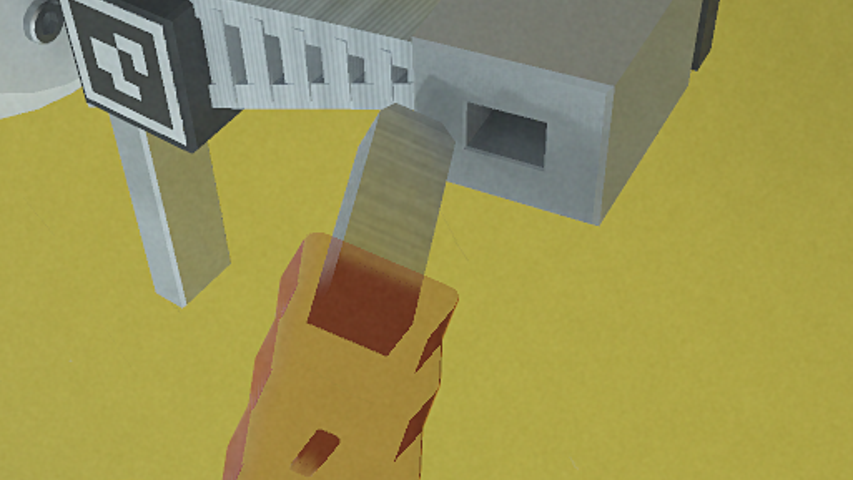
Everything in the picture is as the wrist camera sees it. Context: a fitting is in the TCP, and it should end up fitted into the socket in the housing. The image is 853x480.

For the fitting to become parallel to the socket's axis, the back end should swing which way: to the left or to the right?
Left
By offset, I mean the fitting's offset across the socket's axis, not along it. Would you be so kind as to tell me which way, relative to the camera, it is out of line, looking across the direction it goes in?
Away from the camera
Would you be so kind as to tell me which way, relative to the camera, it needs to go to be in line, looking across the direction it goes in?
Toward the camera
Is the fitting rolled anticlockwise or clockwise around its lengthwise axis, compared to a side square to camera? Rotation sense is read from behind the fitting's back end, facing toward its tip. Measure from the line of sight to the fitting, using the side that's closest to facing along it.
Clockwise
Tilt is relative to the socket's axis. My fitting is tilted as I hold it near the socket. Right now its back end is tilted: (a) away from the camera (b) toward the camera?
b
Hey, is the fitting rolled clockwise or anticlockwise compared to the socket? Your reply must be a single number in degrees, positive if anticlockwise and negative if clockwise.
-27
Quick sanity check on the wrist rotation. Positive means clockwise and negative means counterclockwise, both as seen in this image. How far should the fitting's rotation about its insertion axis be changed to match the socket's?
-27°
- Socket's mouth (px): (504, 136)
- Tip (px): (411, 124)
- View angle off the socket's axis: 47°
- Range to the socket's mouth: 10.3 cm
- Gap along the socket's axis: 2.7 mm
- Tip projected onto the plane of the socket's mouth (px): (429, 101)
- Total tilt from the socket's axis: 18°
